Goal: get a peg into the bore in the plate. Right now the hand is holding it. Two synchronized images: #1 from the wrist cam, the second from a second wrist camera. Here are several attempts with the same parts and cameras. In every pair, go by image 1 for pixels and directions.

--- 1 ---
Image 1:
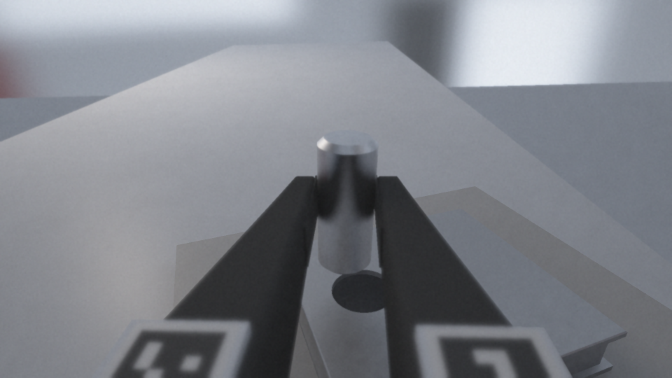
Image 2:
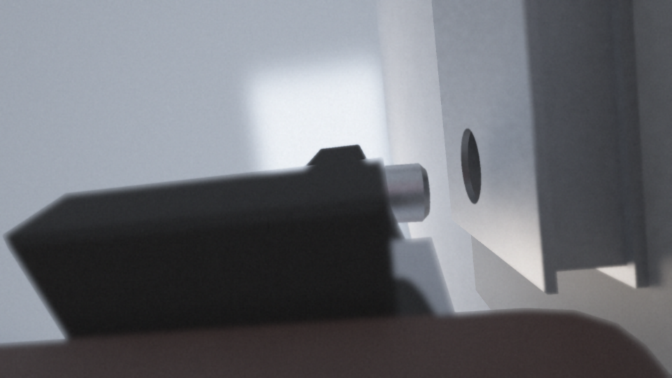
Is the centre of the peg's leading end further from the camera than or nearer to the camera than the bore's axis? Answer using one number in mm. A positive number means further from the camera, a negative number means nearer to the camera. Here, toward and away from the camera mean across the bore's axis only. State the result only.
-1
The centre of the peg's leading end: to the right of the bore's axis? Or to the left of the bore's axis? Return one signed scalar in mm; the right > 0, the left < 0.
-7
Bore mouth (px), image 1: [363, 289]
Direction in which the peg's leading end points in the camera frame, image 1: [-0.01, 0.90, 0.44]

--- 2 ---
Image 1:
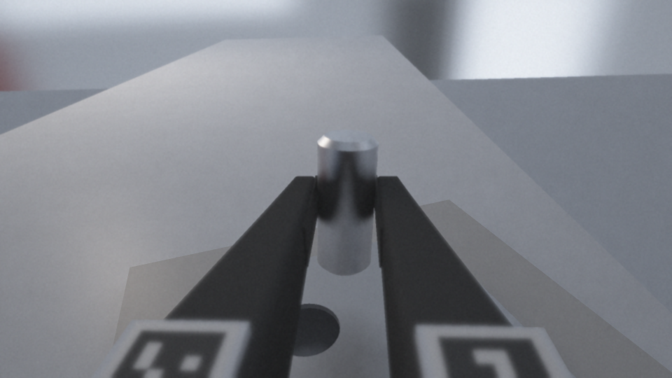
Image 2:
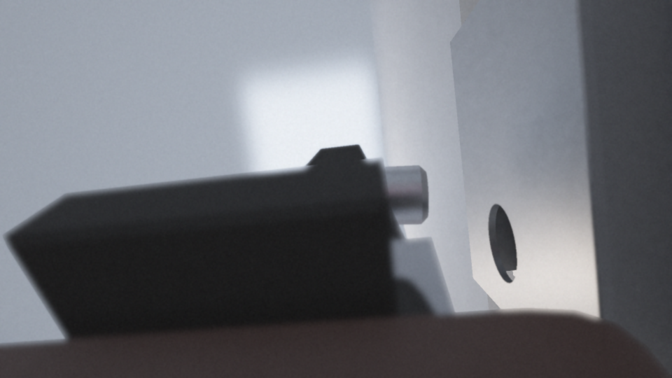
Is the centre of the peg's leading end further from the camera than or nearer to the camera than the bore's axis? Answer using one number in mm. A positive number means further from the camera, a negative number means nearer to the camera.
+10
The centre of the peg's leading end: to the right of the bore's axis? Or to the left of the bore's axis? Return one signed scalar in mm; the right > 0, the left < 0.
+14
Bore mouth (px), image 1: [306, 328]
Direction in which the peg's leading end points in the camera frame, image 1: [-0.02, 0.92, 0.39]

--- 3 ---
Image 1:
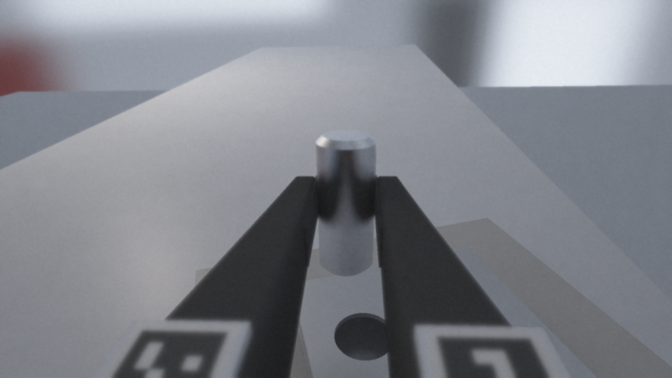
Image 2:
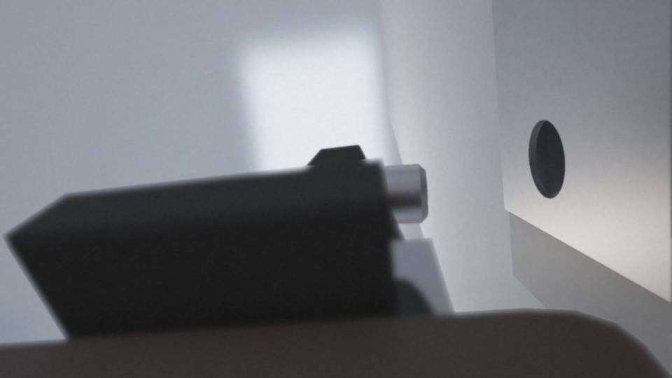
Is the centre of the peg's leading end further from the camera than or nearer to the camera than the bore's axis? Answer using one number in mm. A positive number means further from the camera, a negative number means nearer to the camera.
-1
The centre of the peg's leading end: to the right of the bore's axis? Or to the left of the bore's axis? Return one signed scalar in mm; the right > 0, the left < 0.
-6
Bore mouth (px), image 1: [364, 335]
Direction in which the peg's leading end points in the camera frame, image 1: [0.01, 0.93, 0.37]

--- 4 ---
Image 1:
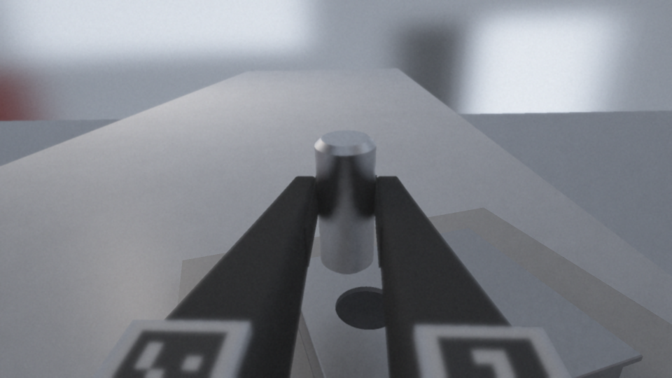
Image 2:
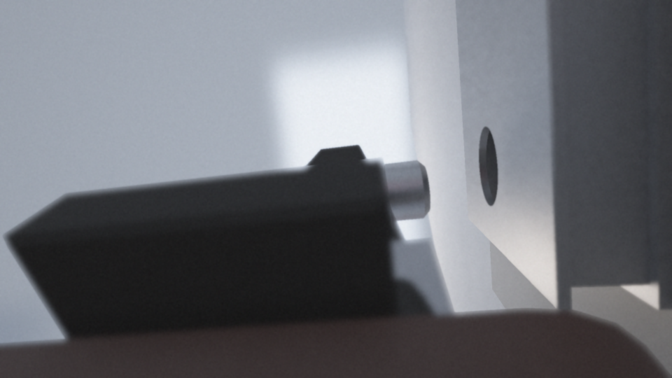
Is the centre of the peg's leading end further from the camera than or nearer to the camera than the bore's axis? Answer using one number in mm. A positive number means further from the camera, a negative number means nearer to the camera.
+3
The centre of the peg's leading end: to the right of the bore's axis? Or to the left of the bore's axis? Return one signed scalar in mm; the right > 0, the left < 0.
-7
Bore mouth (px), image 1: [367, 306]
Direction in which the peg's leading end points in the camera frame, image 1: [0.03, 0.89, 0.45]
